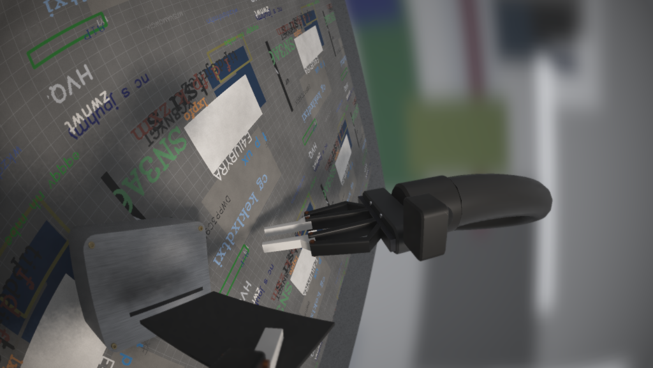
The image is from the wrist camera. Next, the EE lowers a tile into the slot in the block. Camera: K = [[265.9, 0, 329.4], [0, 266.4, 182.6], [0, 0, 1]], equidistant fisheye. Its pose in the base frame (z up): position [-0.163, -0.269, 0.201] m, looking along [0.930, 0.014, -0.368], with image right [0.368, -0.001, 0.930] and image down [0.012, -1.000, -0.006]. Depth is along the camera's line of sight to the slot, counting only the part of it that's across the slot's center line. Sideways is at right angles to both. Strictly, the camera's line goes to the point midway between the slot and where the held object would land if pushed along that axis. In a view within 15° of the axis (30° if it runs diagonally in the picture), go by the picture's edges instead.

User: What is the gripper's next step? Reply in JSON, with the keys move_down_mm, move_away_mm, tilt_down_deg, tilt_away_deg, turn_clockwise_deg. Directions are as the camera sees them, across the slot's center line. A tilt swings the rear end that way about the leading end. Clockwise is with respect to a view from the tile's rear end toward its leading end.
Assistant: {"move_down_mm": 0.0, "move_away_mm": 0.0, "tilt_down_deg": 0, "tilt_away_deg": 0, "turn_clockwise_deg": 0}

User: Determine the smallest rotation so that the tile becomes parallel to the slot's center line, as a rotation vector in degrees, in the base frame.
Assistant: [0, 0, 0]

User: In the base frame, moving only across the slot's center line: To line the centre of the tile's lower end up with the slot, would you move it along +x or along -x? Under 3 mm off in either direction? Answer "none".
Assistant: none

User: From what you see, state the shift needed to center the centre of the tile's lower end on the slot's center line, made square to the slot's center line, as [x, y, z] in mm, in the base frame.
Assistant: [0.0, 0.0, 0.0]

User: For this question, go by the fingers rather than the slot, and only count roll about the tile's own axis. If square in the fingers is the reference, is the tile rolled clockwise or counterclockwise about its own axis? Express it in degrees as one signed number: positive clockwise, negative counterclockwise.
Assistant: 0

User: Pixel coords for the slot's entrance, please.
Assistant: [169, 301]

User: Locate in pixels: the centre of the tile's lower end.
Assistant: [180, 306]

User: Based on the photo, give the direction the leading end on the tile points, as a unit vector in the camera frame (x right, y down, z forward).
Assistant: [-0.93, 0.01, 0.37]

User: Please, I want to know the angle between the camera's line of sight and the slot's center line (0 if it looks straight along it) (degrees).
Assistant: 39°

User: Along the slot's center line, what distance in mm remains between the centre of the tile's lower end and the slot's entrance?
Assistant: 12.8 mm

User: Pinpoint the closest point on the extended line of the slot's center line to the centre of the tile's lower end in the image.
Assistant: [180, 306]
